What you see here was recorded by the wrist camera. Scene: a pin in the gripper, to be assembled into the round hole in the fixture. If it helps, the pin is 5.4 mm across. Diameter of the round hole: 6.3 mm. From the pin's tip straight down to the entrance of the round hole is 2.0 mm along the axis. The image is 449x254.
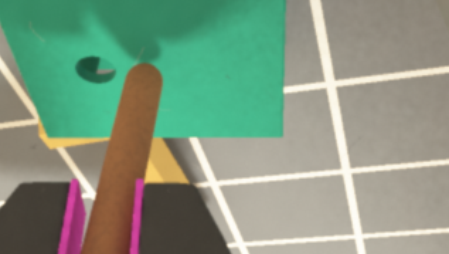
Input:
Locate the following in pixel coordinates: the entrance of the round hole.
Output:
[95, 70]

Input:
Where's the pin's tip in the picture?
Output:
[147, 67]

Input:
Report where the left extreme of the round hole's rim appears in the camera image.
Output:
[75, 66]

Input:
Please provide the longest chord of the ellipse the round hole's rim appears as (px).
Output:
41

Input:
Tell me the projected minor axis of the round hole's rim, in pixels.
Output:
26

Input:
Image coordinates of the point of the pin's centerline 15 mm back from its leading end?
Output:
[126, 159]

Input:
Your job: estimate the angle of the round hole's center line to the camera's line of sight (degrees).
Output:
50.8

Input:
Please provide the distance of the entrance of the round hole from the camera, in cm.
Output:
8.9 cm

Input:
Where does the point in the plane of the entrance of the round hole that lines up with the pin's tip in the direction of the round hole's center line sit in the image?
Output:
[148, 57]

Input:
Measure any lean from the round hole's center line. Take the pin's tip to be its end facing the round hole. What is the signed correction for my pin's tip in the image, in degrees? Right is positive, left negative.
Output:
-3.2°

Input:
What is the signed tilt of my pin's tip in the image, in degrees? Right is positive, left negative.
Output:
3.2°

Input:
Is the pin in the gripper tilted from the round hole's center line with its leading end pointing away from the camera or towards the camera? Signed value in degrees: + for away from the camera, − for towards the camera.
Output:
-0.7

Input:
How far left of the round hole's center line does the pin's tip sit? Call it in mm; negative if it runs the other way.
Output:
-7

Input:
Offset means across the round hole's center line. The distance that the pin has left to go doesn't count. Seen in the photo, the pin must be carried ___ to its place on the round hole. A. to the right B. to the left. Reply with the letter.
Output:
B

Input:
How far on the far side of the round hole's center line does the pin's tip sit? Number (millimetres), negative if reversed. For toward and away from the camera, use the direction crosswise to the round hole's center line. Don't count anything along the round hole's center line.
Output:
-5

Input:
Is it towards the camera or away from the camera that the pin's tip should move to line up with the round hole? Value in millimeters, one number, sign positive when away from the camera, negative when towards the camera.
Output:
5
